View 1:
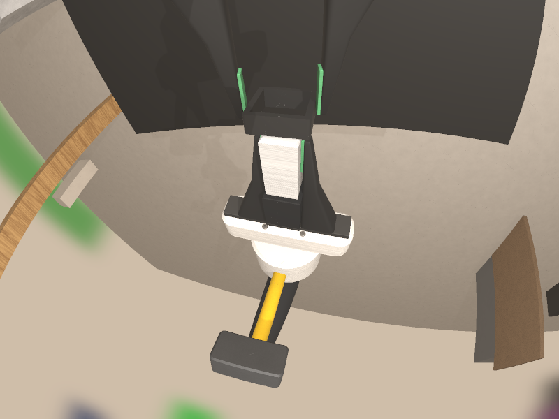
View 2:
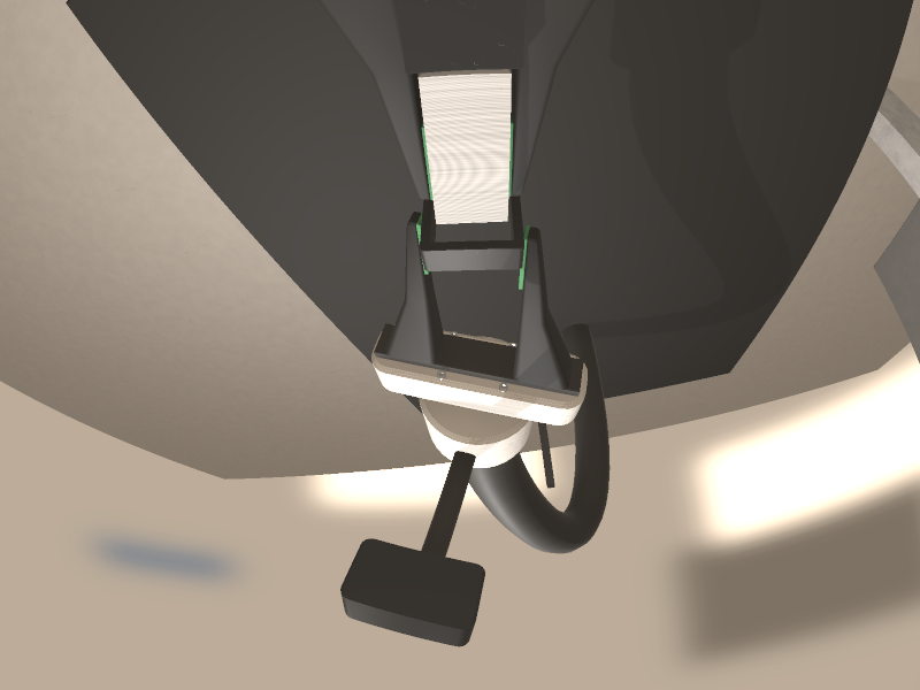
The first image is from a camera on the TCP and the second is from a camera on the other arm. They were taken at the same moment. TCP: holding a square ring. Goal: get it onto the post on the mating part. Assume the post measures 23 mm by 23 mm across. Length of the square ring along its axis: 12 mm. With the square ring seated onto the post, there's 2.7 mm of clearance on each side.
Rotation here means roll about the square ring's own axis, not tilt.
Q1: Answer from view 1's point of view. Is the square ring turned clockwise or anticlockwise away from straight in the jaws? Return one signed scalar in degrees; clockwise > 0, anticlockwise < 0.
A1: 13
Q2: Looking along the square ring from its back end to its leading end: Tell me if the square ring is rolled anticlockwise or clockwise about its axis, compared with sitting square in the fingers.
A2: Clockwise
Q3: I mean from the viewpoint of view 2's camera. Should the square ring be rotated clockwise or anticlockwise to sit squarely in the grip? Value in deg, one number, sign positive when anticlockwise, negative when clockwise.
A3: -13
